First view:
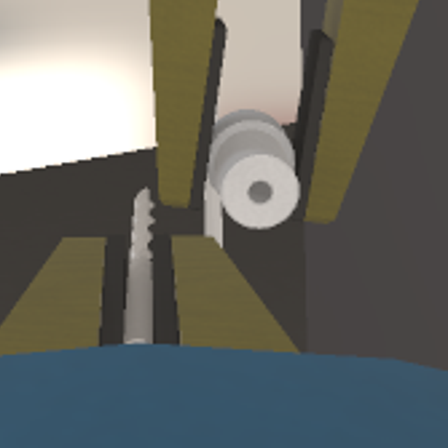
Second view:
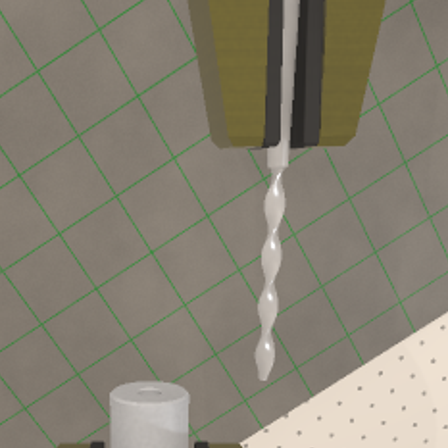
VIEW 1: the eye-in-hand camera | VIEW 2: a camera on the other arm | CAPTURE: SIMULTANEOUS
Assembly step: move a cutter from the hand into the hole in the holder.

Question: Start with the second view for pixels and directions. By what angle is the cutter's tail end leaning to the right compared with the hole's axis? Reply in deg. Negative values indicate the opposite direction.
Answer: 1
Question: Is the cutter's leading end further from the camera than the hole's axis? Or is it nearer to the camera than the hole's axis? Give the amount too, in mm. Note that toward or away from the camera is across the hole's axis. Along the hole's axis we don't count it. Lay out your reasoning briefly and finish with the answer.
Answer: The second view: leading end at (263, 377), hole at (149, 391)
The first view: leading end at (144, 197), hole at (260, 192)
Let g be the gap along the axis, d the offset away from the second view's camera, and s the offset to the right in the second view
s ≈ 17.7 mm
In the second view it looks 2.1 mm out along the axis: 0.96 g + 0.29 d - 0.02 s = 2.1
In the first view it looks -5.0 mm out along the axis: 0.33 g + 0.81 d - 0.48 s = -5.0
Solving: g = 1.4 mm, d = 3.7 mm
Final answer: Further, 3.7 mm
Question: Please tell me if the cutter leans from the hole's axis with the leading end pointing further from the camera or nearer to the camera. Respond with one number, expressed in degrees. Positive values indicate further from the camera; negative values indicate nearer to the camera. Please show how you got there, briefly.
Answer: If it were straight, the cutter would be seen about 74° from end-on
It's seen about 72° from end-on
Its tail end leans 74 - 72 = 2° nearer to the camera, so its leading end points further from the camera
Final answer: 2
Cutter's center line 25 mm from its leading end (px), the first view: (142, 248)
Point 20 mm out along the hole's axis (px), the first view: (275, 238)
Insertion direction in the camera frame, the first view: [-0.01, -0.27, 0.96]
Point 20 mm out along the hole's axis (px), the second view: (148, 262)
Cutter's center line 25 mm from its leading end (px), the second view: (273, 217)
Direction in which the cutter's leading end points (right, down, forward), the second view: [-0.02, 0.95, 0.30]
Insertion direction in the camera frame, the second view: [0.00, 0.97, 0.26]
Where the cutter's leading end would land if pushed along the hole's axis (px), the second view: (262, 386)
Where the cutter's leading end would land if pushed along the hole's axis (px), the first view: (144, 194)
